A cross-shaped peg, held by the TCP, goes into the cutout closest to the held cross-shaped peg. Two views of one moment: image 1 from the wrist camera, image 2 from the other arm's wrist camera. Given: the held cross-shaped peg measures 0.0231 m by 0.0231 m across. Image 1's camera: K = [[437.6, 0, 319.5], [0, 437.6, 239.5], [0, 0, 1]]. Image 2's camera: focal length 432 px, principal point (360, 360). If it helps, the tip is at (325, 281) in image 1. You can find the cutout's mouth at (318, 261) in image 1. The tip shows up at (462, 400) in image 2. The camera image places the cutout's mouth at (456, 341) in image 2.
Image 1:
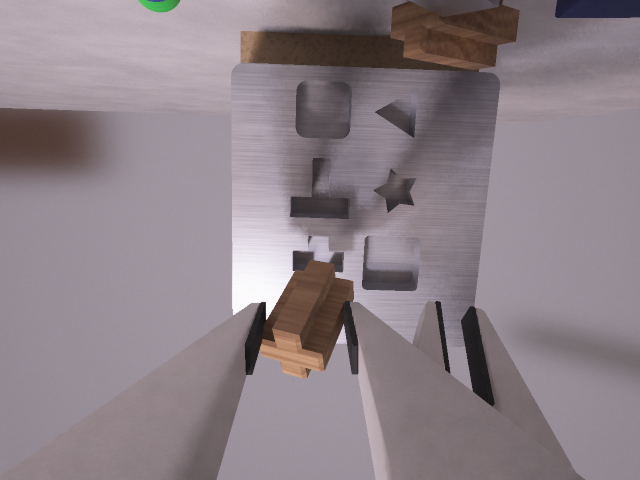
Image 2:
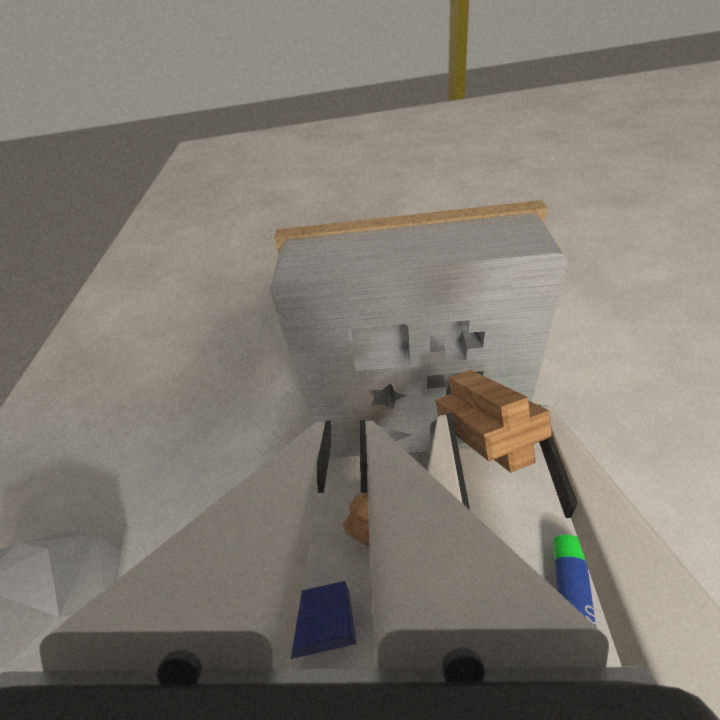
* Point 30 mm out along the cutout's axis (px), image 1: (318, 281)
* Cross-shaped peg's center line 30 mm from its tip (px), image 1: (295, 342)
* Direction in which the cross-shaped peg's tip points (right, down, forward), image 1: [0.34, -0.62, 0.71]
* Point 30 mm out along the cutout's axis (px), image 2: (469, 394)
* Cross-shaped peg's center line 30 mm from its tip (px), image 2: (509, 429)
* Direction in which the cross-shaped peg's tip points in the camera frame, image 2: [-0.28, -0.23, 0.93]
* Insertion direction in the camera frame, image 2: [0.00, -0.70, 0.71]
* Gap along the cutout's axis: 32 mm
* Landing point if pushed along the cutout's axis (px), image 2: (450, 343)
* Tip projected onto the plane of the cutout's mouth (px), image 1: (324, 260)

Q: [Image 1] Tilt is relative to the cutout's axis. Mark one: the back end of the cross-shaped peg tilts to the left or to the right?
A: left

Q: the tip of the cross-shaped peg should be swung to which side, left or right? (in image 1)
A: left

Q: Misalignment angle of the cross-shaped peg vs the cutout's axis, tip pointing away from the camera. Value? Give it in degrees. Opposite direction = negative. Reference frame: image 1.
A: -28

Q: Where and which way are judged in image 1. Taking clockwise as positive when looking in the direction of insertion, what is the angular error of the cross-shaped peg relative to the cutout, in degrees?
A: -2°

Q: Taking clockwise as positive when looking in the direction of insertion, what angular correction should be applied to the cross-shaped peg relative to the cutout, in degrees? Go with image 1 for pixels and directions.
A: 2°

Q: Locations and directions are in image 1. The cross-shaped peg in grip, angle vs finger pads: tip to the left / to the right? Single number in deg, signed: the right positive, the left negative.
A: +20

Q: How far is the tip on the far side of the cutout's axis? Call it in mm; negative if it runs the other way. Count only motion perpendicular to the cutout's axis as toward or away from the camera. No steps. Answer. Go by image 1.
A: 0

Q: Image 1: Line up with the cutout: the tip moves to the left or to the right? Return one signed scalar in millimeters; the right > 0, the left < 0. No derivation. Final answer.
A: -3

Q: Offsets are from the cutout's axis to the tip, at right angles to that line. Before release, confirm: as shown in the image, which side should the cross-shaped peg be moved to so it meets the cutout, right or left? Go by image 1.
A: Left
